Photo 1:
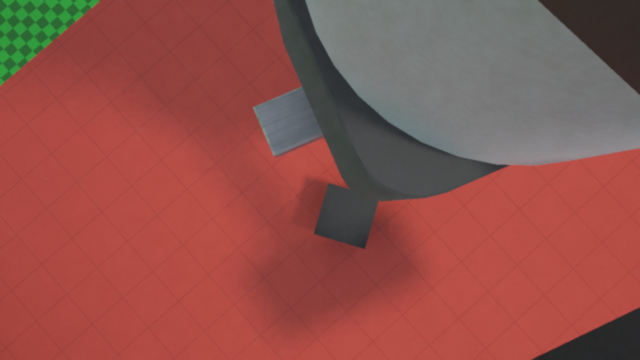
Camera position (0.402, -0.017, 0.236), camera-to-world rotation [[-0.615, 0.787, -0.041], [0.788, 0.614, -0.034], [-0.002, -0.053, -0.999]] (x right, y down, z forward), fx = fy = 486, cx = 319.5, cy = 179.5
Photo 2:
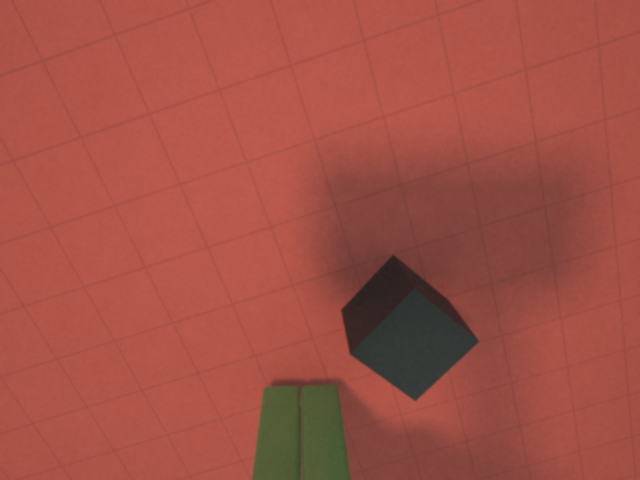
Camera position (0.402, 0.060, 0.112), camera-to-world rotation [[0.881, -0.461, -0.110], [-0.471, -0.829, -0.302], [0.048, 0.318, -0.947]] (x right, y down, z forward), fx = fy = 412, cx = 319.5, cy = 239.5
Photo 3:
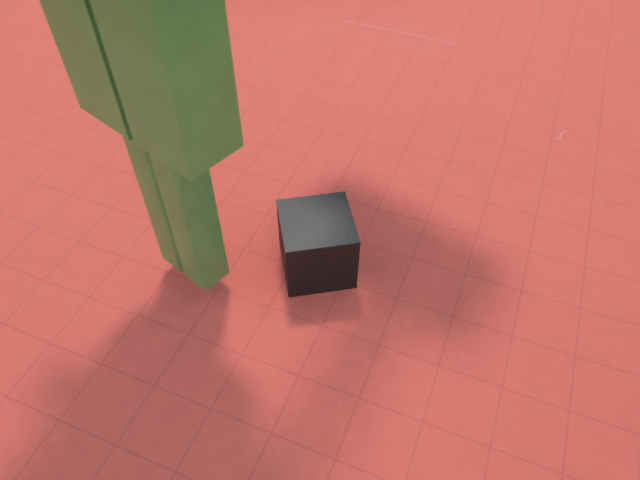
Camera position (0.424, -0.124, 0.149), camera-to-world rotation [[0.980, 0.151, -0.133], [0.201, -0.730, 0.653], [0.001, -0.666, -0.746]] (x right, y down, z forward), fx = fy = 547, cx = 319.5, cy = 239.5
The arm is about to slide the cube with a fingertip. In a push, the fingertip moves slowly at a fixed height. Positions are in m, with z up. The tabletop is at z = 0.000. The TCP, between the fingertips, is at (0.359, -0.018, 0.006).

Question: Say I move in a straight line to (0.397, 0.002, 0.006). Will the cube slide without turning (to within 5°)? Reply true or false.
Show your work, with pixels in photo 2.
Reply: The push goes from (301, 400) to (383, 296).
In photo 2, it goes mostly up.
The center of mass is at (403, 324). Projected to the push's height, it's at (399, 314).
The push's line passes left of the center of mass.
Pushing up, left of the center of mass, turns it clockwise.
Answer: false

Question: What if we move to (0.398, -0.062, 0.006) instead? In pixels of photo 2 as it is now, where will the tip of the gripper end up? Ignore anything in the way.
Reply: (468, 447)

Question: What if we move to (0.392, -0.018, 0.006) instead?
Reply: (396, 355)
